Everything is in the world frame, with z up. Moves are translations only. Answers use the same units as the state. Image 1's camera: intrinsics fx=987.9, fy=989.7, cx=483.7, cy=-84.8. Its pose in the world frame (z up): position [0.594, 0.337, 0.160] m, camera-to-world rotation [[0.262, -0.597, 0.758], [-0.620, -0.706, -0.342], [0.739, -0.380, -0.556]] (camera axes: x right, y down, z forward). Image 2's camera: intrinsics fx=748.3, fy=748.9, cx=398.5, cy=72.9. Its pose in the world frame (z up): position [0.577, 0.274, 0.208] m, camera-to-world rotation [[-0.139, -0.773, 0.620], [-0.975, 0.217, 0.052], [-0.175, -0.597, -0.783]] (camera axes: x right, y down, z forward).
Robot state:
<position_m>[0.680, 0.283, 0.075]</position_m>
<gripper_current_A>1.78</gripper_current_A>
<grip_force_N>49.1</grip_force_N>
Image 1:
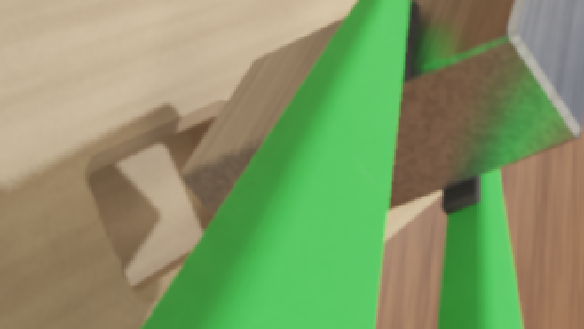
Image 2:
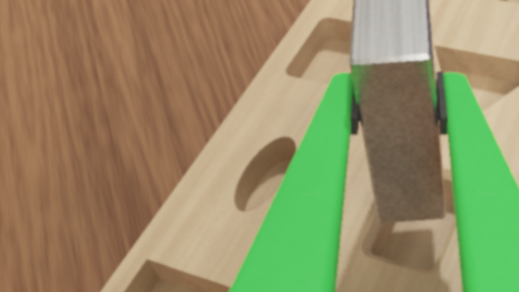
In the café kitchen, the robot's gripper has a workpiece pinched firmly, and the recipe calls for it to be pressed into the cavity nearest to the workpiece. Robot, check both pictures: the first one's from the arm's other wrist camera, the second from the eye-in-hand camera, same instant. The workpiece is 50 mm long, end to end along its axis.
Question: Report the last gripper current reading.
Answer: 1.78 A
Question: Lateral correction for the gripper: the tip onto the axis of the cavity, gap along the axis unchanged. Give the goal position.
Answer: [0.678, 0.283, 0.075]
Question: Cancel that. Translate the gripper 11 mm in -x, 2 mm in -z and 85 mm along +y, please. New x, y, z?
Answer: [0.669, 0.368, 0.073]
